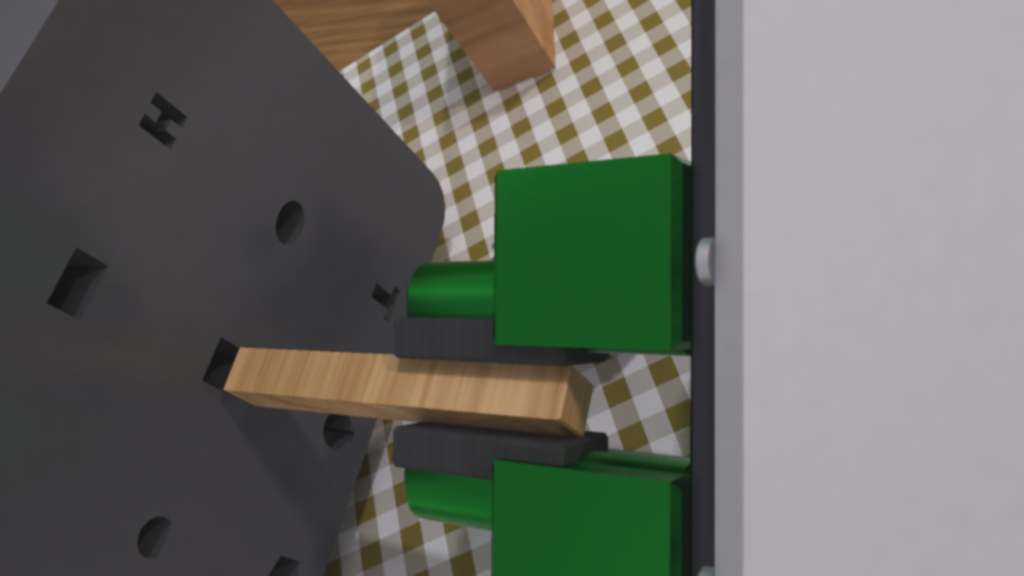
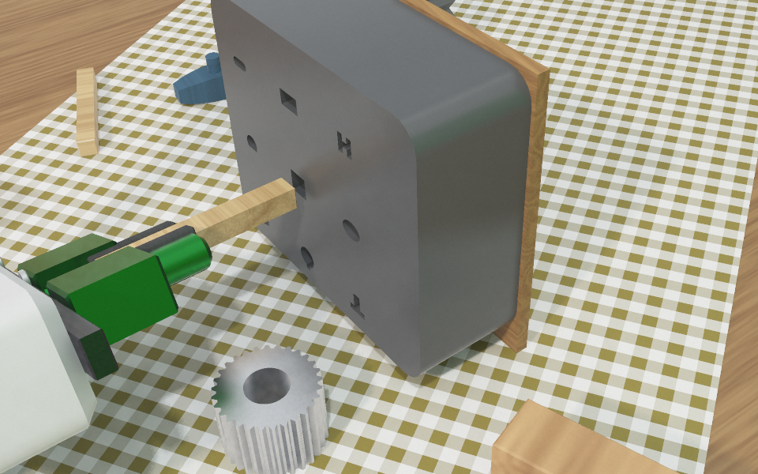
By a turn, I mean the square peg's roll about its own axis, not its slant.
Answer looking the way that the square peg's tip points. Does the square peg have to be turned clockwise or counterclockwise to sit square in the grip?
Counterclockwise
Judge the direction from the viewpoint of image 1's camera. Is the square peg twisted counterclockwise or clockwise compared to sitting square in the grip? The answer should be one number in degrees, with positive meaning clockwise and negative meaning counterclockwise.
25
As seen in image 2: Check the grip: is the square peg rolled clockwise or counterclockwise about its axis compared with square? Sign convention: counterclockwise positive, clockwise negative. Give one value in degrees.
-25
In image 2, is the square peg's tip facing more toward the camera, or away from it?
Away
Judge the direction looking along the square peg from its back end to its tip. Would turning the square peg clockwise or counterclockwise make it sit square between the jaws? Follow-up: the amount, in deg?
Counterclockwise, 25 deg
